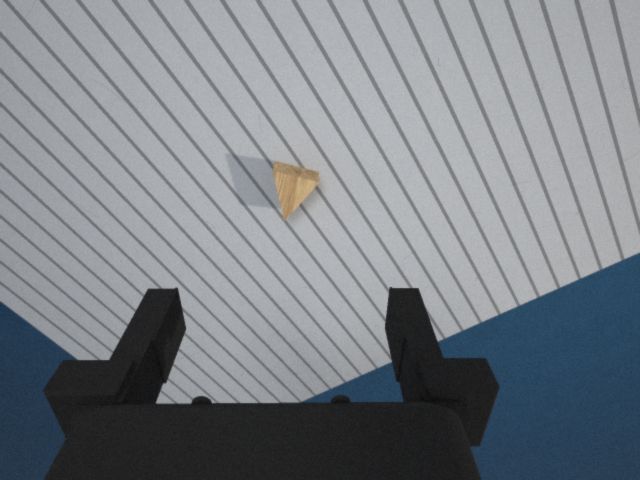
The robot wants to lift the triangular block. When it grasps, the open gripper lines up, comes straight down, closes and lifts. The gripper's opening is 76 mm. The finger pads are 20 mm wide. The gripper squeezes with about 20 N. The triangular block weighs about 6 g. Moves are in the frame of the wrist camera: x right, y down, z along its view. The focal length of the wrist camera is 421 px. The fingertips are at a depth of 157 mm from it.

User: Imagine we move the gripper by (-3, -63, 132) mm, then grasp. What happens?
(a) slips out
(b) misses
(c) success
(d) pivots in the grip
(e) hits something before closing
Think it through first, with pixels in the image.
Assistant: Open fingertips: (241, 185) and (352, 185)
Their height above the table: 8 mm
Way in: clear.
The fingers overlap it by 10 mm from their tips.
Width at the pads: 28 mm
Once gripped, the pads press on it about 5° from head-on.
Weight: about 6 g
Center of mass: (292, 186), 3 mm horizontally from the middle of where it's gripped
The pads can hold that.
Answer: c

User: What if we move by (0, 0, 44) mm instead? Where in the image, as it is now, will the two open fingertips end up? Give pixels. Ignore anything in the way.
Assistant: (212, 293) and (372, 293)

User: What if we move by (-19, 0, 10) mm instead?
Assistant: (141, 304) and (334, 303)

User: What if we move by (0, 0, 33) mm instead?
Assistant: (206, 296) and (375, 296)
